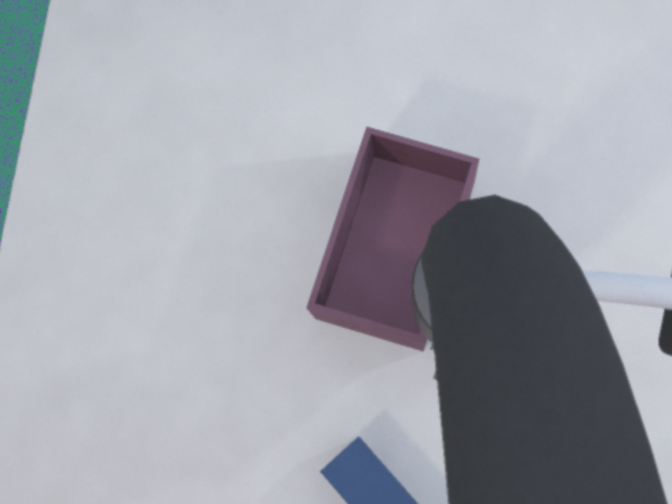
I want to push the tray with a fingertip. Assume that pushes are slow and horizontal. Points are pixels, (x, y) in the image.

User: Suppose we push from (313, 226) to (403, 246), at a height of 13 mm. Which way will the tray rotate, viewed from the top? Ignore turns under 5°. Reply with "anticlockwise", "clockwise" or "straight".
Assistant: straight
